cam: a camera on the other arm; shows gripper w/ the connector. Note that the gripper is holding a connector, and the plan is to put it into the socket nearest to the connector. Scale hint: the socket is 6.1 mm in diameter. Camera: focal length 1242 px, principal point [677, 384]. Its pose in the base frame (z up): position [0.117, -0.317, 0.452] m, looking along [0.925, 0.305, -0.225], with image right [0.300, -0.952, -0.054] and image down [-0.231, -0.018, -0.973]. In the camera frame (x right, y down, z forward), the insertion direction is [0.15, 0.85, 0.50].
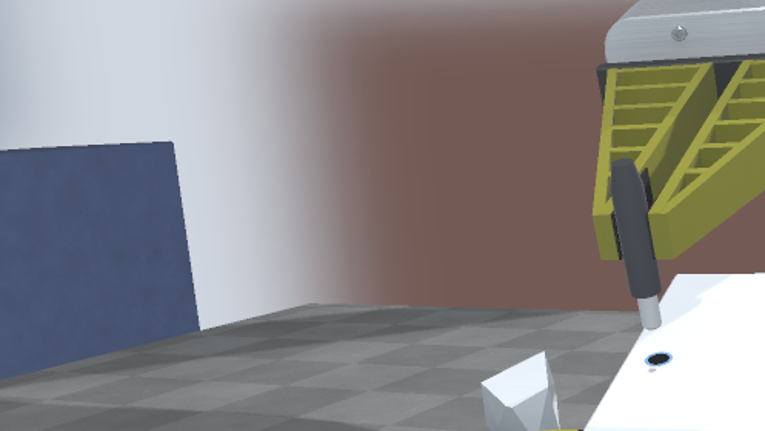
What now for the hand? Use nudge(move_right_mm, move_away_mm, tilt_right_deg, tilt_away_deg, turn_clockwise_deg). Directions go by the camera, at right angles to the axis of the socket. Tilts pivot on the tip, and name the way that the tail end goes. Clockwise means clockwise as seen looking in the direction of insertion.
nudge(0.1, 0.2, 0, 0, 0)
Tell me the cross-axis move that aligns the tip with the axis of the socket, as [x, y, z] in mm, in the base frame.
[0.2, 0.0, 0.1]
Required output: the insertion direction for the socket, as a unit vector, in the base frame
[0.31, 0.00, -0.95]
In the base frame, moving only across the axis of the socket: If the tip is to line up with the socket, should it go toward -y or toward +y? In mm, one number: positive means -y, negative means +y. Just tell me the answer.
0.0
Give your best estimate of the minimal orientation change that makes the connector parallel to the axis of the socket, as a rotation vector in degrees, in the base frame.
[0, 0, 0]
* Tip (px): [652, 326]
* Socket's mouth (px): [658, 359]
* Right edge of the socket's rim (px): [669, 357]
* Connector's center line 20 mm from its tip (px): [640, 261]
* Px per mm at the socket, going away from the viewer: 1.7
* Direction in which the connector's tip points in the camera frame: [0.15, 0.85, 0.50]
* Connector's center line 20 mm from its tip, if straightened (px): [641, 261]
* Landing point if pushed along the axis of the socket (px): [658, 359]
